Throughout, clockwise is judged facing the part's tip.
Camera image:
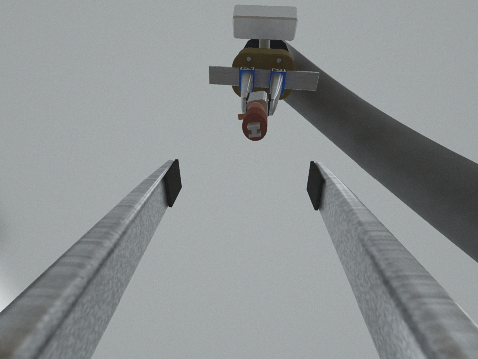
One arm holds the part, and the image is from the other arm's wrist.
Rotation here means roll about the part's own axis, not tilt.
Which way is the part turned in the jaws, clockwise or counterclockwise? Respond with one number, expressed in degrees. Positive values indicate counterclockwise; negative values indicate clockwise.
+12

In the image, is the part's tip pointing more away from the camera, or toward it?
Toward

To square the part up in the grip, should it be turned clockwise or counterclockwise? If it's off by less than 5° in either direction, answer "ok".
Clockwise
